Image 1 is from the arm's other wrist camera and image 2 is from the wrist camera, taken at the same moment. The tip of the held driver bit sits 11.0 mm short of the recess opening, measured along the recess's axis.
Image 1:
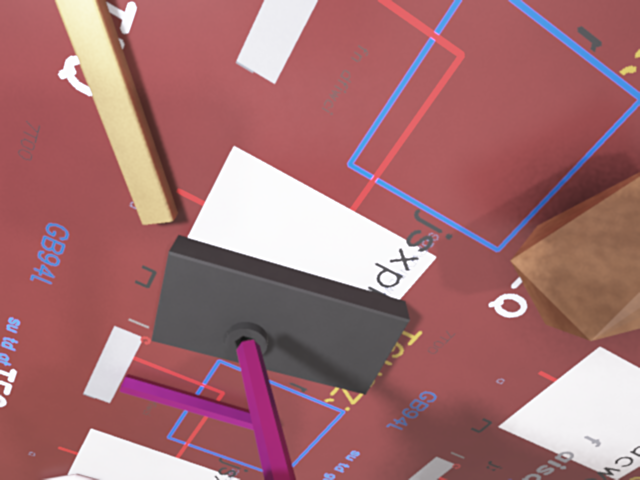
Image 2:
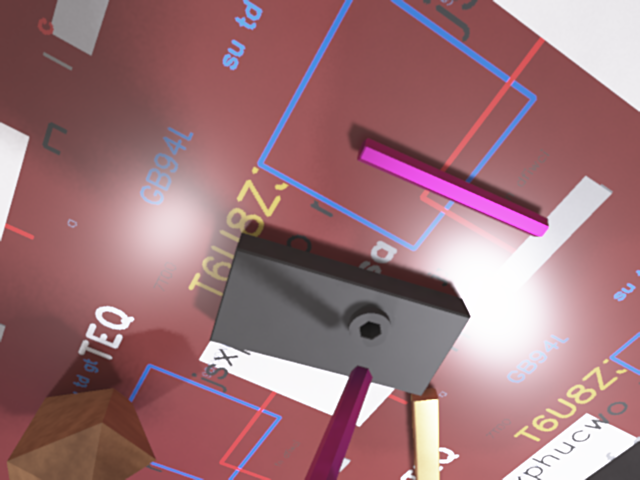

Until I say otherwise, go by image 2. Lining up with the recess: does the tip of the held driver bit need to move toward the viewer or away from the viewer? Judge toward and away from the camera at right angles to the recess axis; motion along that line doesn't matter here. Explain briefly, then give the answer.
Image 2: leading end at (362, 373), recess at (370, 330)
Image 1: leading end at (247, 346), recess at (246, 344)
Let g be the gap along the axis, d the offset away from image 2's camera, and s the offset to the right in image 2
s ≈ -4.7 mm
In image 2 it looks 14.0 mm out along the axis: 0.65 g + 0.76 d + 0.02 s = 14.0
In image 1 it looks 0.5 mm out along the axis: 0.71 g - 0.65 d + 0.27 s = 0.5
Solving: g = 10.9 mm, d = 9.2 mm
Answer: toward

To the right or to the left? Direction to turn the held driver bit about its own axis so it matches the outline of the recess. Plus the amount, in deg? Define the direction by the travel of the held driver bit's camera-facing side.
right, 16°

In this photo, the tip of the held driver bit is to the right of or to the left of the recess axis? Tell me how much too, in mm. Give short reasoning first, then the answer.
Leading end at (362, 373), recess at (370, 330)
Gap along the axis ≈ 11.0 mm
Pushed straight in, it lands at (359, 351)
Its miss has a component of 13.0 px to the left
Scale that way ≈ 2.77 px/mm
Offset = 13.0 / 2.77 = 4.7 mm
Answer: left, 4.7 mm

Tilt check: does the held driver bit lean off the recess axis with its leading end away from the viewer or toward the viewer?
away

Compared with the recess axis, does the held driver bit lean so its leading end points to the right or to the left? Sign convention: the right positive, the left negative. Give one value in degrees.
18

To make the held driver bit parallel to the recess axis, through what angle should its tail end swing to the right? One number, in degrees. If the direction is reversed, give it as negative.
18
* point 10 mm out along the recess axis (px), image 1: (241, 365)
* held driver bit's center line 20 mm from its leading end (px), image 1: (260, 397)
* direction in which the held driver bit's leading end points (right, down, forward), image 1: [-0.31, -0.57, 0.76]
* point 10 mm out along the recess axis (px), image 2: (373, 350)
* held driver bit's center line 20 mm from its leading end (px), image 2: (346, 414)
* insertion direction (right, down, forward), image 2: [0.00, -0.47, 0.88]
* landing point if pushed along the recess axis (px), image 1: (252, 324)

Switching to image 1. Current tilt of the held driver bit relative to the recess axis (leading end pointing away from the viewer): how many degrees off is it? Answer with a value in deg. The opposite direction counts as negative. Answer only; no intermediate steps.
-1
